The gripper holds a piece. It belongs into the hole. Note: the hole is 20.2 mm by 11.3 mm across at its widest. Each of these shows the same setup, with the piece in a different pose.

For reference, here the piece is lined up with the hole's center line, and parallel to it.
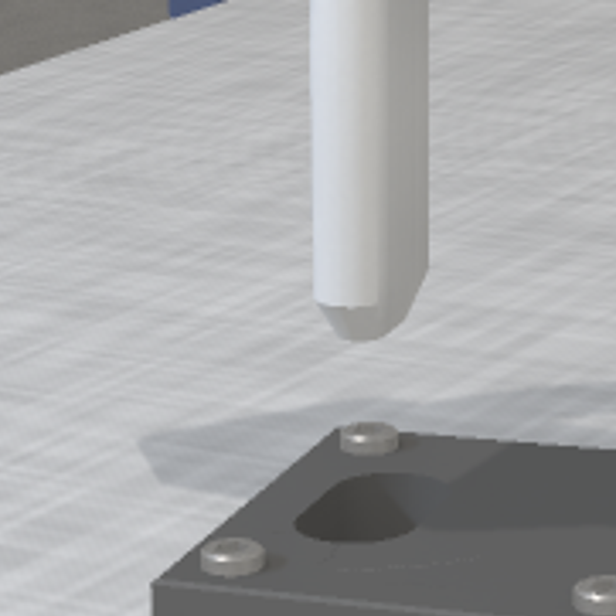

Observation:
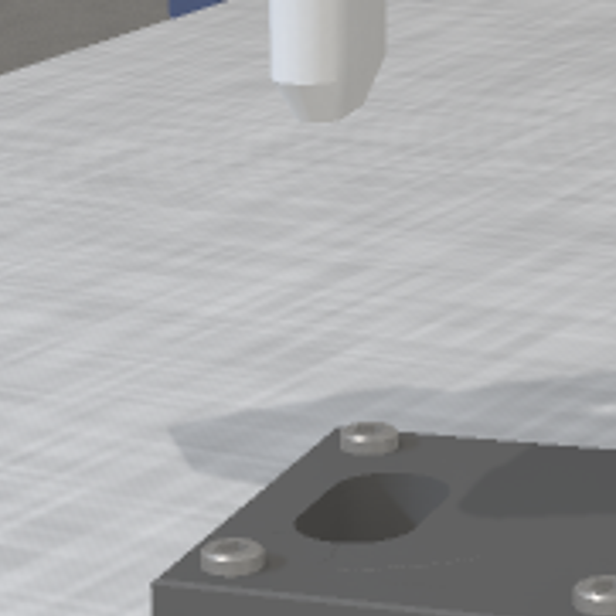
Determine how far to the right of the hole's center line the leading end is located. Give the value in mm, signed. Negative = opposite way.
-3.5
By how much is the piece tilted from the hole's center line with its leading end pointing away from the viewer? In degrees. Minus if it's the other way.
0
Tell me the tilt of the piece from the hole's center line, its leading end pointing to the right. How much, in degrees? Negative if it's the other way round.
0
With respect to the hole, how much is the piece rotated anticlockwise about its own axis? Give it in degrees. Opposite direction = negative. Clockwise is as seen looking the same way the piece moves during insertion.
1
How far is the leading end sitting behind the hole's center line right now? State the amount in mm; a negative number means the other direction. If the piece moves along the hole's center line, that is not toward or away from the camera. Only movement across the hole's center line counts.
2.9
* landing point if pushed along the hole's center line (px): (334, 497)

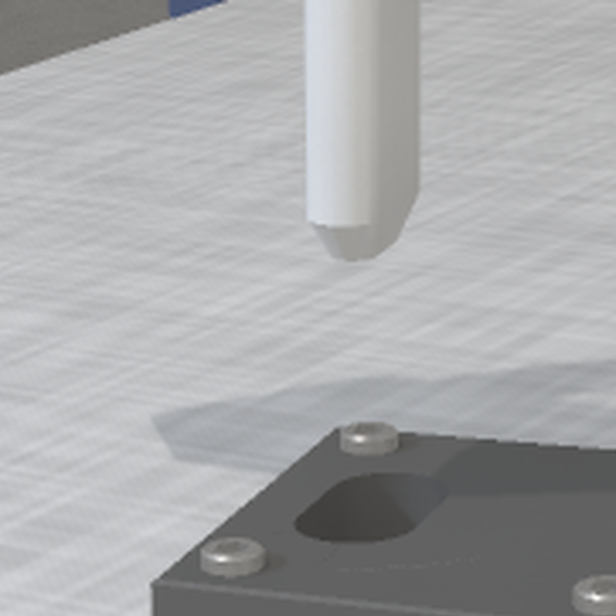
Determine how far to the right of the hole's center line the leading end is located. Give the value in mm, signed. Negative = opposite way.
-0.7
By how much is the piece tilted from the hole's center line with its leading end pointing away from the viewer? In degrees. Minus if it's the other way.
0
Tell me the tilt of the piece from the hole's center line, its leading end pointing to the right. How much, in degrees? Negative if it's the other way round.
0
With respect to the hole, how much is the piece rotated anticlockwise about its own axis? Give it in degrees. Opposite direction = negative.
0
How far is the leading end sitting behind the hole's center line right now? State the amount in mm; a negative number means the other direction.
9.2
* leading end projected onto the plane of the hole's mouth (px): (365, 475)

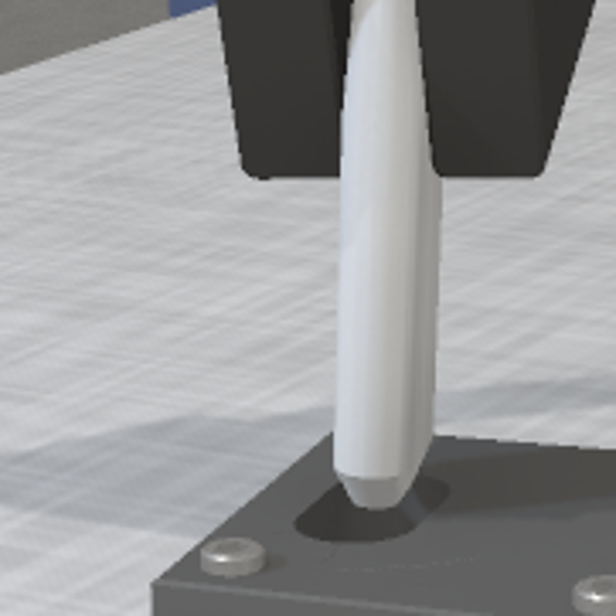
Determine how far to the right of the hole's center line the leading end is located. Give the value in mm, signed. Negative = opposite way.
0.9
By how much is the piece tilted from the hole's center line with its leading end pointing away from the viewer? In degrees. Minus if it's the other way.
1
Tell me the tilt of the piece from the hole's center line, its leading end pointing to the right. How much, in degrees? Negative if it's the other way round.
-2
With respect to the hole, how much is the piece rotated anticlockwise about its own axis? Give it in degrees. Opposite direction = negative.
7
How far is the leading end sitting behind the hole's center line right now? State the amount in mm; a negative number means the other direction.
3.7
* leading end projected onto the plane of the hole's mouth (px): (382, 493)

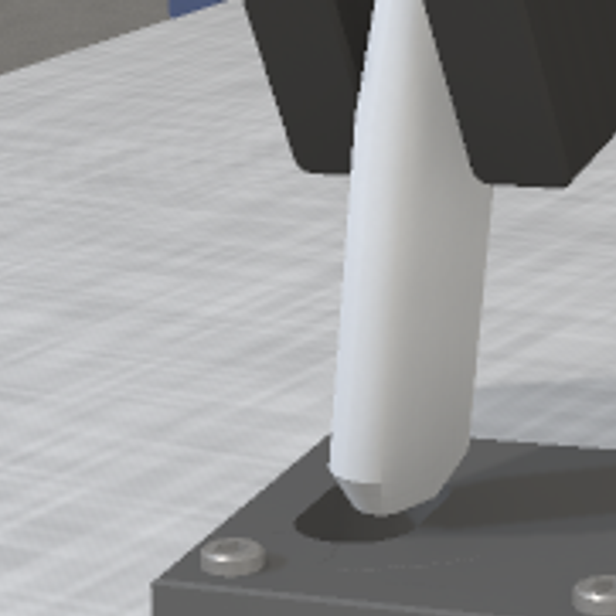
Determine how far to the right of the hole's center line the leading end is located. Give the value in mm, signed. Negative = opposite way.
2.1
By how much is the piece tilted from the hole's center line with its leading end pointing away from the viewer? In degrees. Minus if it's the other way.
2
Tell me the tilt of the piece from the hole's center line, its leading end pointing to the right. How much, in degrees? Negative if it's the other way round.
-5
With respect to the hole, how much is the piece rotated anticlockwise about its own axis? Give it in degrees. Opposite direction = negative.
-18
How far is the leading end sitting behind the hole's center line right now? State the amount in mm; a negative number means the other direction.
-1.3
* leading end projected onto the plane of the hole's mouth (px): (395, 511)
